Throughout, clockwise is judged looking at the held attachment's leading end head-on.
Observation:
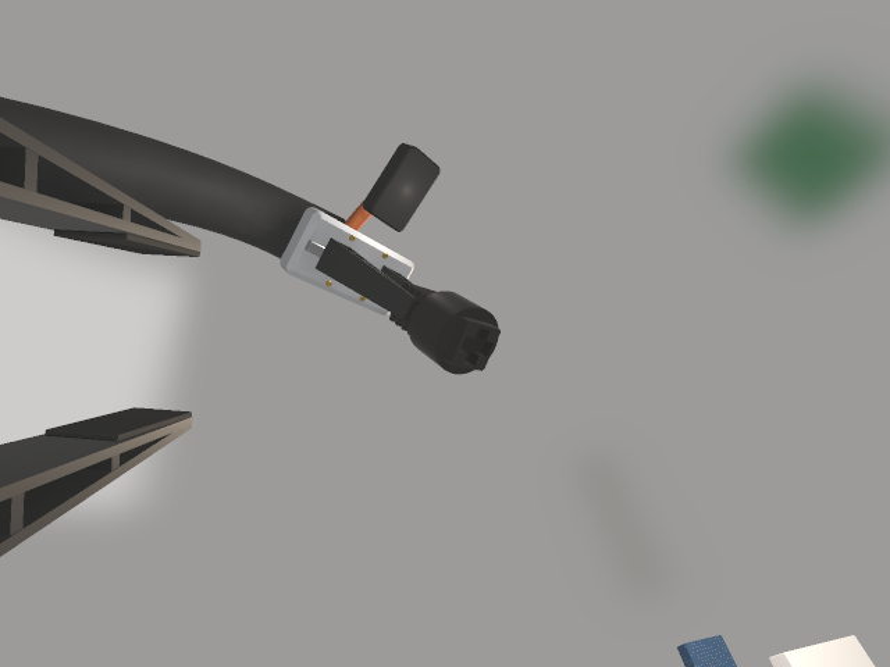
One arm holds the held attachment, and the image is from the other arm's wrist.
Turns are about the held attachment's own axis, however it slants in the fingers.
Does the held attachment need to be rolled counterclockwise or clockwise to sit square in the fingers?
Clockwise

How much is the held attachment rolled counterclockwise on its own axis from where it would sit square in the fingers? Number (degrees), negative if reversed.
8
